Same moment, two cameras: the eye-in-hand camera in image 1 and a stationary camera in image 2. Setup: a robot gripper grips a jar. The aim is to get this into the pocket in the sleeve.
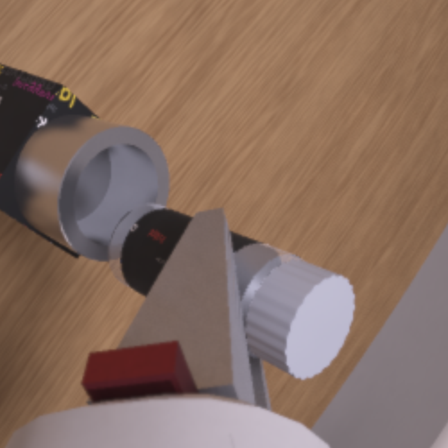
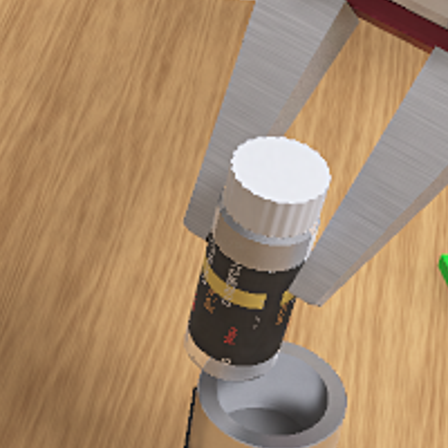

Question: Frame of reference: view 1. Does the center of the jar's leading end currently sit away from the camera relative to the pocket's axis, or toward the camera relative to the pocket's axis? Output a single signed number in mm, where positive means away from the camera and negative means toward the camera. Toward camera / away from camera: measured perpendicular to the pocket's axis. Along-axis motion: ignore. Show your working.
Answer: View 1: leading end at (141, 244), pocket at (118, 195)
View 2: leading end at (229, 350), pocket at (272, 392)
Let g be the gap along the axis, d the offset away from view 1's camera, and s the offset downward in view 1
s ≈ 10.5 mm
In view 1 it looks 12.1 mm out along the axis: 0.64 g + 0.77 d - 0.04 s = 12.1
In view 2 it looks 9.2 mm out along the axis: 0.66 g - 0.18 d + 0.73 s = 9.2
Solving: g = 5.5 mm, d = 11.7 mm
=> 11.7
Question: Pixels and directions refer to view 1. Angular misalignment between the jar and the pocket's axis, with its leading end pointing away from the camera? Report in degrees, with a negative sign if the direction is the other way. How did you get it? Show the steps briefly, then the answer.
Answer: Leading end at (141, 244)
50 mm back along its center line: (259, 299)
If it were straight, that would be at (266, 304)
The difference has a component of 7.7 px toward the camera
At about 2.18 px/mm, that's 7.7 / 2.18 = 3.5 mm
Its tail end leans asin(3.5 / 50) = 4° that way, so its leading end points away from the camera
=> 4
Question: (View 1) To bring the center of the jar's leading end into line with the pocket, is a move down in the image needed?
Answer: no
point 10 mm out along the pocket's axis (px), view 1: (138, 204)
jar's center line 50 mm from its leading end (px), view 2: (265, 224)
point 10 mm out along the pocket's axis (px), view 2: (276, 368)
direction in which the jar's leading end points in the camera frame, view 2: [-0.06, 0.68, 0.73]
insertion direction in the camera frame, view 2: [0.01, 0.70, 0.72]
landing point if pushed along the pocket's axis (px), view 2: (227, 363)
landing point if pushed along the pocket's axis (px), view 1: (130, 239)
